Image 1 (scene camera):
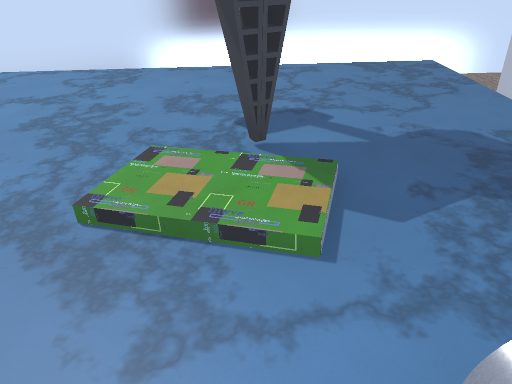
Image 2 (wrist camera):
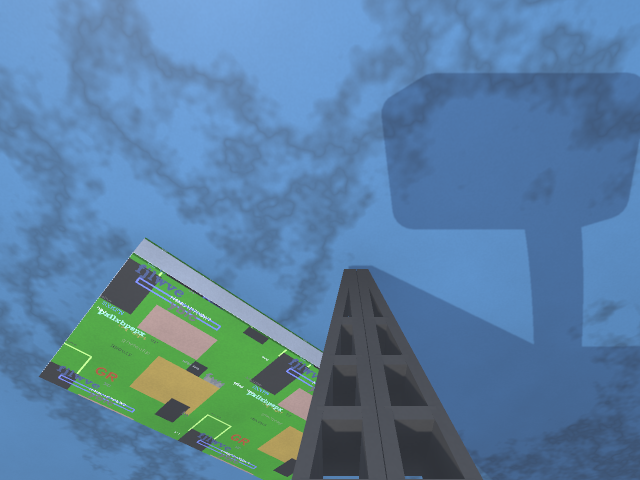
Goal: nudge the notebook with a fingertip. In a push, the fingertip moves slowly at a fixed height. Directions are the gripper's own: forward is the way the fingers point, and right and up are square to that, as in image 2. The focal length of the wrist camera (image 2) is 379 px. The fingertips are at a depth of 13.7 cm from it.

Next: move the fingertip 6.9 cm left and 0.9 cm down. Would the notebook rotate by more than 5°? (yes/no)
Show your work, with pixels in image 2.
The push goes from (355, 280) to (172, 300).
In image 2, it goes mostly left.
The center of mass is at (225, 386).
The push's line passes above the center of mass.
Pushing left, above the center of mass, turns it counterclockwise.
Answer: yes
